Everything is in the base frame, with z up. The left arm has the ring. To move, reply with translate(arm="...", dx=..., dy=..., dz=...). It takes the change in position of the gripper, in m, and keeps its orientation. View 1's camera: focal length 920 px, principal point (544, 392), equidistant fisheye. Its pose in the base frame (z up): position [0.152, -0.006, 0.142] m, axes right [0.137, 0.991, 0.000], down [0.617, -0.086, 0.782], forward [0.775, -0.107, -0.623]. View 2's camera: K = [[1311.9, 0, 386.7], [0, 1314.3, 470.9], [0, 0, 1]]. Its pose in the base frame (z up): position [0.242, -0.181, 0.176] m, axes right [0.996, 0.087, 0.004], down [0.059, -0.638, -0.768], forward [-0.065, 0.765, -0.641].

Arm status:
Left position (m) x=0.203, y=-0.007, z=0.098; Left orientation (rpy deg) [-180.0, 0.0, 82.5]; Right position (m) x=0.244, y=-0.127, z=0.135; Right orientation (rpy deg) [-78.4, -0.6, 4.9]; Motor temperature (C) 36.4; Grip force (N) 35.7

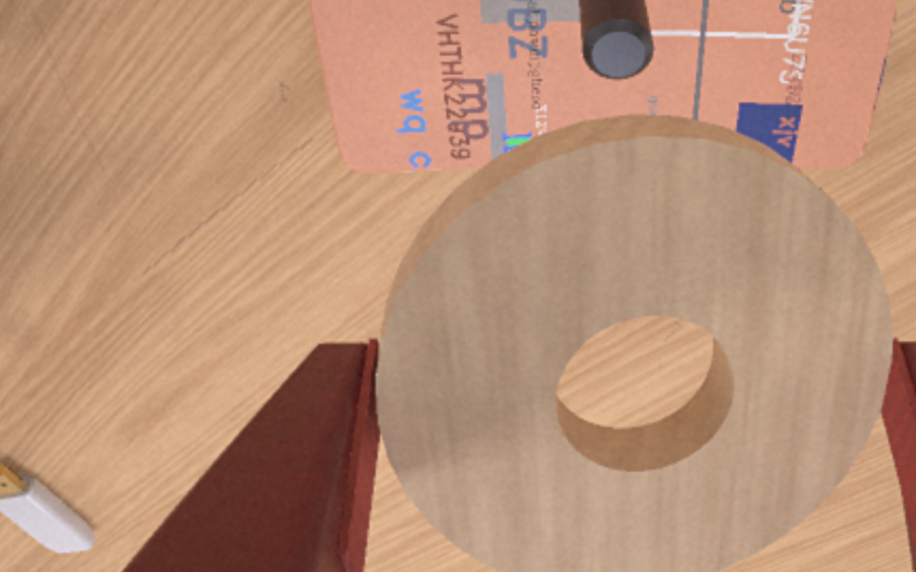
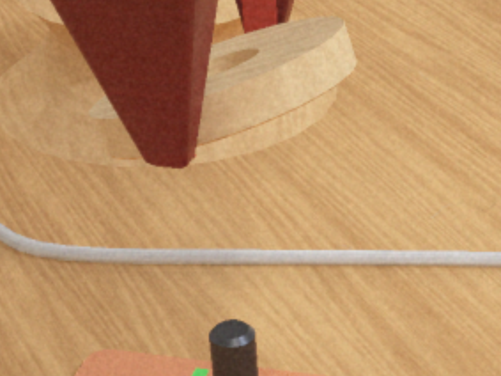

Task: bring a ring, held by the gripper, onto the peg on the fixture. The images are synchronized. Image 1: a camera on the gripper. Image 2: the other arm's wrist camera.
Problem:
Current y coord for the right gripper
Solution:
-0.127 m
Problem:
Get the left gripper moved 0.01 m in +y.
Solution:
translate(arm="left", dx=0.000, dy=0.010, dz=0.000)
